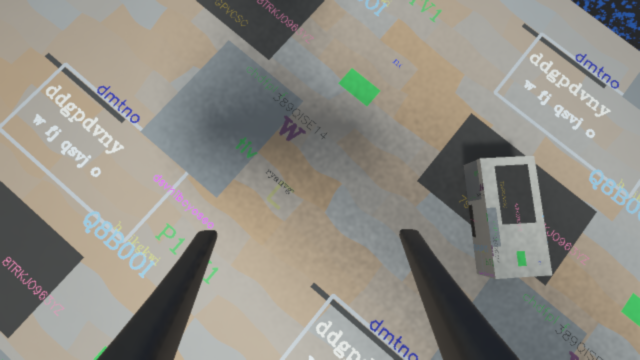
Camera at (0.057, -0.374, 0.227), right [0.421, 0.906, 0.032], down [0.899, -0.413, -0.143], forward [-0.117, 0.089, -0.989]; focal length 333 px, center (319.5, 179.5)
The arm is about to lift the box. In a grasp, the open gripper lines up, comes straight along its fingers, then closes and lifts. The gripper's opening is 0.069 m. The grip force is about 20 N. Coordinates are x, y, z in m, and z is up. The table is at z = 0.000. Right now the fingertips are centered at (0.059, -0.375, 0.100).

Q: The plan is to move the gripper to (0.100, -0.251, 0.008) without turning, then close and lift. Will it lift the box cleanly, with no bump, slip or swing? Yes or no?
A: Yes
